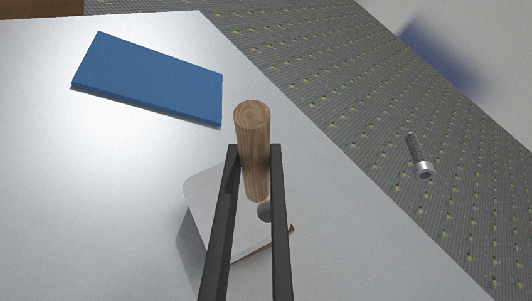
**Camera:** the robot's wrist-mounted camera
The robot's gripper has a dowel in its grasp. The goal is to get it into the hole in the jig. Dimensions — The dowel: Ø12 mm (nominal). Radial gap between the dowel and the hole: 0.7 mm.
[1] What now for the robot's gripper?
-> Swing the dowel's back end 5.8 deg toward the bottom of the picture, pivoting on its tip. Shift the dowel 5.6 mm to the right and 0.6 mm toward the top of the picture. Then push it straight in.
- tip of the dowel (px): (257, 190)
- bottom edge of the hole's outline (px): (267, 222)
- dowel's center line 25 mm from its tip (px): (255, 166)
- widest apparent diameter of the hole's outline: 22 px
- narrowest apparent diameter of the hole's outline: 21 px
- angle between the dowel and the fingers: 64.6 deg
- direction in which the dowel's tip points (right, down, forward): [0.00, 0.53, 0.85]

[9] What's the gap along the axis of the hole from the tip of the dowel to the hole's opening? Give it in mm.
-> Hard to tell when looking along the axis: roughly 32 to 52 mm. A side view would help.
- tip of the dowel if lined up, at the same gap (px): (268, 189)
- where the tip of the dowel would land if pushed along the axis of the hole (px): (258, 212)
